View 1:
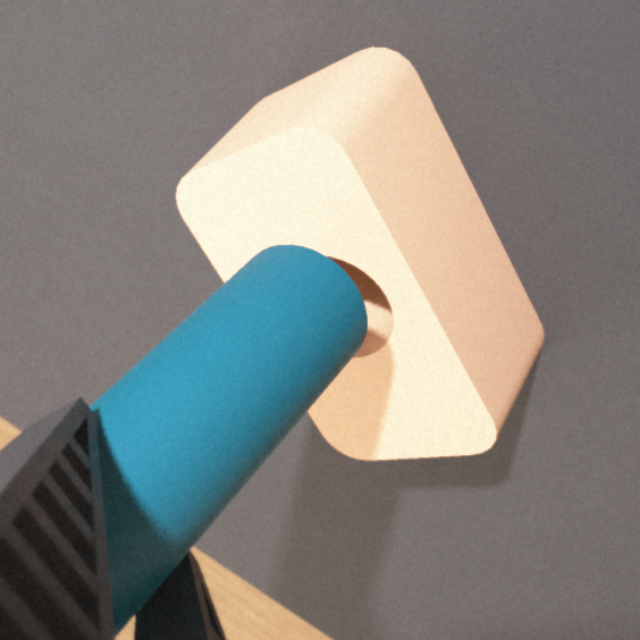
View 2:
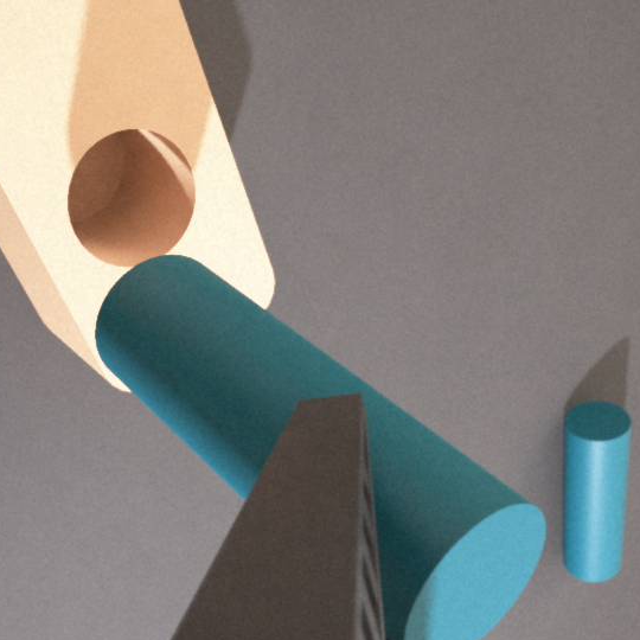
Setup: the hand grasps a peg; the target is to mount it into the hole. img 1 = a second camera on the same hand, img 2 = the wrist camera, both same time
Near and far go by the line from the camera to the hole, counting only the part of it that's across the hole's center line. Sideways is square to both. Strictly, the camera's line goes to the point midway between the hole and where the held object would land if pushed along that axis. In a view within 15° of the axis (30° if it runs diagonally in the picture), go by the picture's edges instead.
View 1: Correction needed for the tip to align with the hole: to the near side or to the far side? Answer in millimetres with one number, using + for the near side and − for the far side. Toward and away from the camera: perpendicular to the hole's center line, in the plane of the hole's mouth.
-18
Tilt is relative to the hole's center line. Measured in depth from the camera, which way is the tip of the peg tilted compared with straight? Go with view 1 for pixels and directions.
Away from the camera
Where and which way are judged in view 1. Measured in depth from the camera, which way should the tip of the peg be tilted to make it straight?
Toward the camera
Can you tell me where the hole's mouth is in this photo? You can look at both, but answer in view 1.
(332, 308)
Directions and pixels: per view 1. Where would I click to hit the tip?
(301, 307)
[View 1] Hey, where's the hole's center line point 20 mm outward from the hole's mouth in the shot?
(294, 361)
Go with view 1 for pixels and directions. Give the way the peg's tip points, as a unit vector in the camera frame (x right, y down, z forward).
[0.61, -0.57, 0.55]
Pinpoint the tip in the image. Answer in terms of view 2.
(160, 320)
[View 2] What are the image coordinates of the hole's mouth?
(134, 200)
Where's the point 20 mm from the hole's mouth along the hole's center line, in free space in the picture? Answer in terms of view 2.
(180, 226)
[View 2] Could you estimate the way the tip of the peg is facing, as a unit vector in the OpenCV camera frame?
[-0.64, -0.49, 0.59]
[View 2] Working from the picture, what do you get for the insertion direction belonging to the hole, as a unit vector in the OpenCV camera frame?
[-0.63, -0.42, 0.66]
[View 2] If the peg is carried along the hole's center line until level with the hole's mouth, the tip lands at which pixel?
(111, 285)
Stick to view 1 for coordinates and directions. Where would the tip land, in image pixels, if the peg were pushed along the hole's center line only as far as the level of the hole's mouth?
(348, 245)
